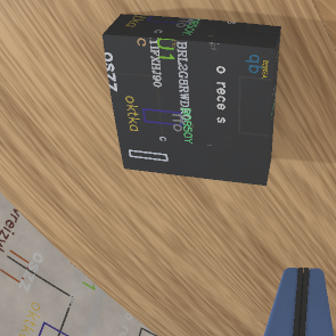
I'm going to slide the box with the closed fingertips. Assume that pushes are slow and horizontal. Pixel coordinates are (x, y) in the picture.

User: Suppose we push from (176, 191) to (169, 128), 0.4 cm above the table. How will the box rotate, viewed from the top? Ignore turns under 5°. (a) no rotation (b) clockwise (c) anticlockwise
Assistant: b
